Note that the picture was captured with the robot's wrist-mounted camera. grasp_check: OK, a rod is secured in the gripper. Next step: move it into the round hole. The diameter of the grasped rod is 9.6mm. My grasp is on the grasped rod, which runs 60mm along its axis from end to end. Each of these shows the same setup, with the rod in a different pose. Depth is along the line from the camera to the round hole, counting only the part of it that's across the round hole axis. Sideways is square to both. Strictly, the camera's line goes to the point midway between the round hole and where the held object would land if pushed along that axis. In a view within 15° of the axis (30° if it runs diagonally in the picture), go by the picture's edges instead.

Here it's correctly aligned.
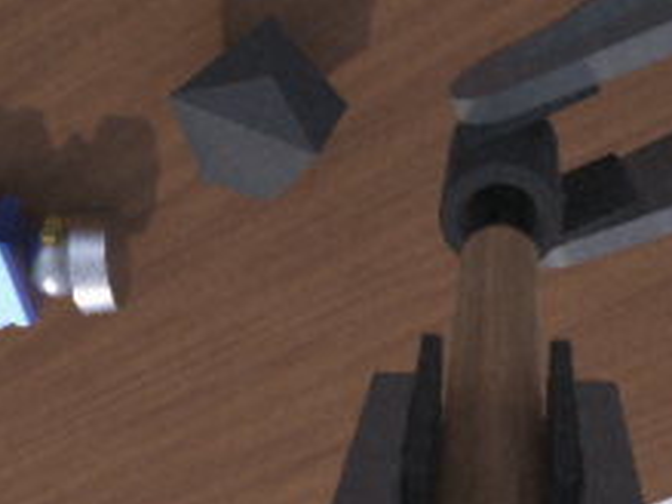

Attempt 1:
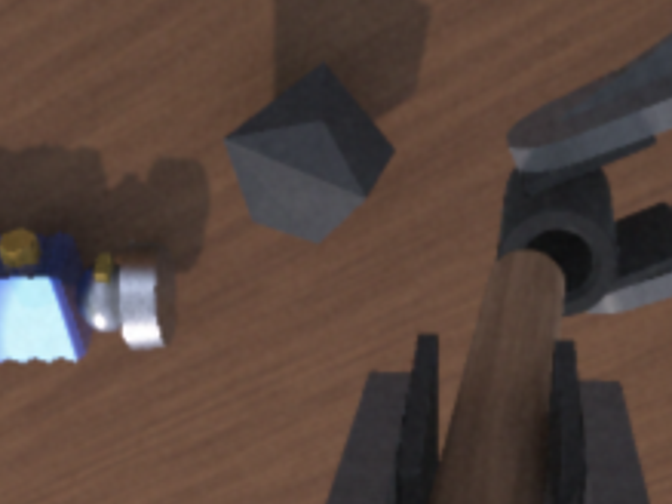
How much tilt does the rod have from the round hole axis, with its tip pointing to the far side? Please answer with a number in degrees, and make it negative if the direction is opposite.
3
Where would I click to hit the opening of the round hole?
(557, 265)
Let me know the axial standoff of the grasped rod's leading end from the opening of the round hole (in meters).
0.0107 m

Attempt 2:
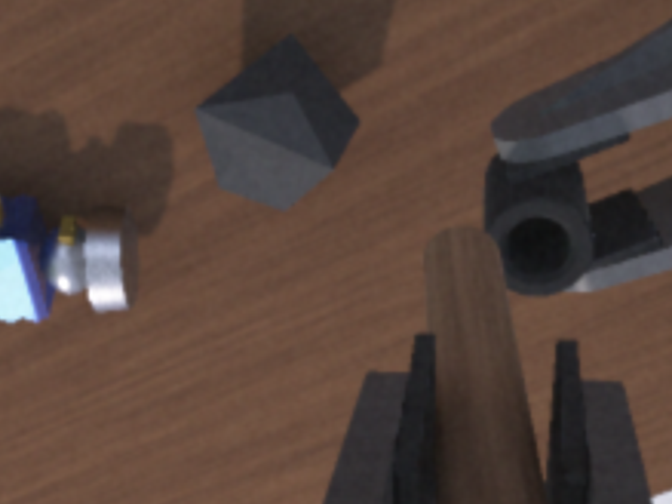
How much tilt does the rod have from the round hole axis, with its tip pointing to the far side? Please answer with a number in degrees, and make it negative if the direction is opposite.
0
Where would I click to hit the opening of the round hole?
(538, 249)
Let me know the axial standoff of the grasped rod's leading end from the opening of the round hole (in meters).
0.0222 m

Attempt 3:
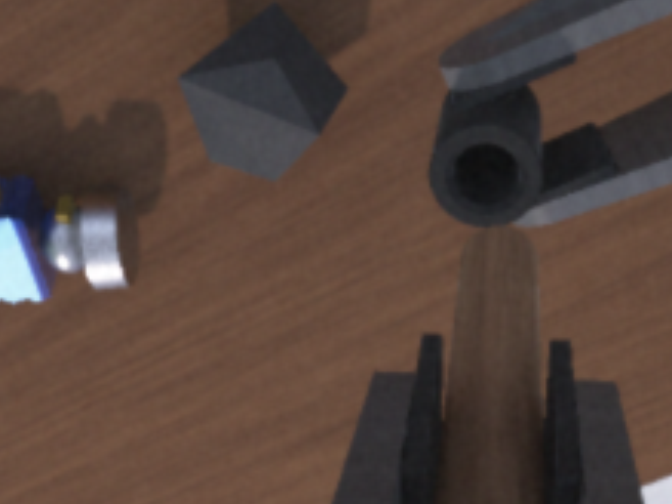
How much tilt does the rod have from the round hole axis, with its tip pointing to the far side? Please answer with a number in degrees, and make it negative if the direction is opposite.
0
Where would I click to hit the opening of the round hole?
(485, 177)
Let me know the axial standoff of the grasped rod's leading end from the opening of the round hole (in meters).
0.0246 m

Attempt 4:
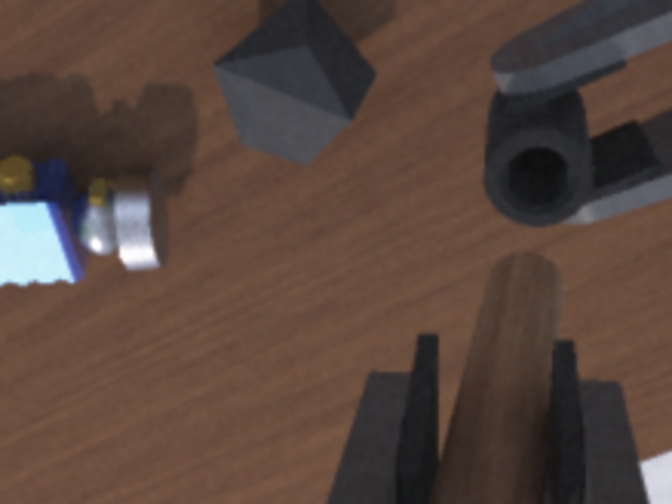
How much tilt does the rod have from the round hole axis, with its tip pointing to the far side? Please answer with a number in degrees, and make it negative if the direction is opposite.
9
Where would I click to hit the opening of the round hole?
(538, 179)
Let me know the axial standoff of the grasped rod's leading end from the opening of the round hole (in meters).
0.0302 m

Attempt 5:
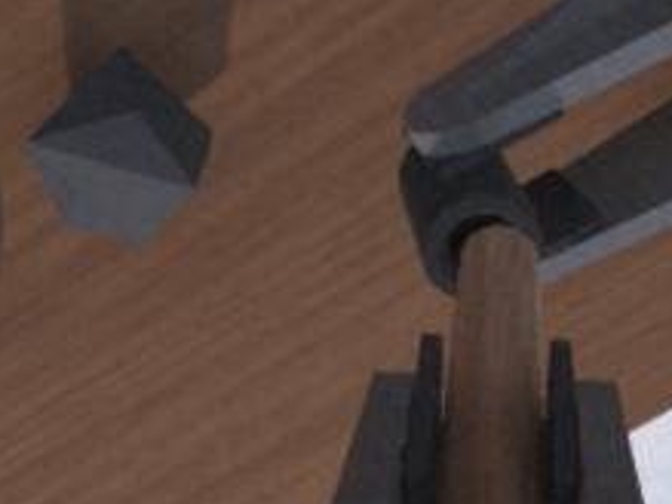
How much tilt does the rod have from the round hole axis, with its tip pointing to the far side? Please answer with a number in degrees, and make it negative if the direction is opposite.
5
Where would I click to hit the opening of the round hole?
(483, 250)
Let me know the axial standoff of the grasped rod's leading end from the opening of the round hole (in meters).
0.0086 m

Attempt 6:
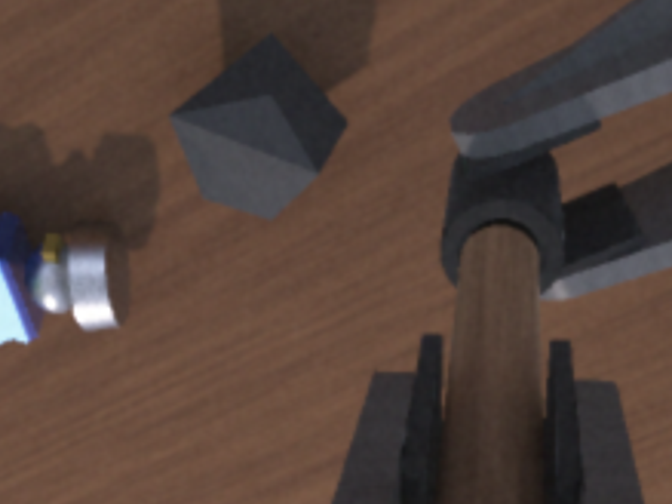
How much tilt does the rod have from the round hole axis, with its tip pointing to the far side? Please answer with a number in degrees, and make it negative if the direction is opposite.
0
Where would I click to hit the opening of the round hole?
(502, 254)
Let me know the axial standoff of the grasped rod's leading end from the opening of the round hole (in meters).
0.0079 m

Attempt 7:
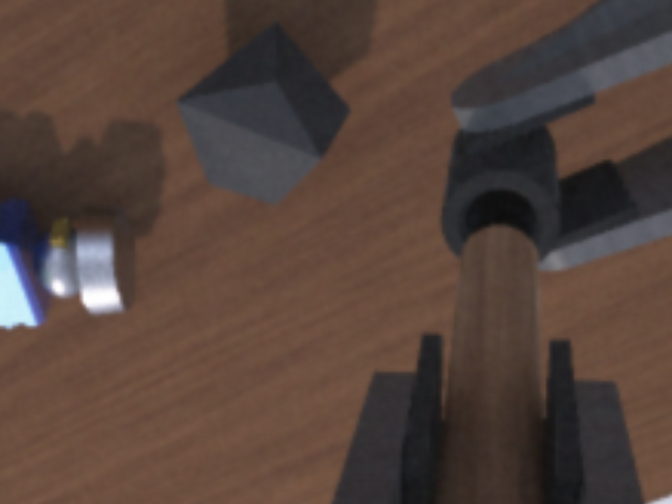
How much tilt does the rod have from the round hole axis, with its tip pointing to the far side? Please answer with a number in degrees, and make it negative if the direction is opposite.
0
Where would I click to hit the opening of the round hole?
(500, 224)
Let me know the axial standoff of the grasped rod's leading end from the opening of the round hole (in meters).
0.0150 m
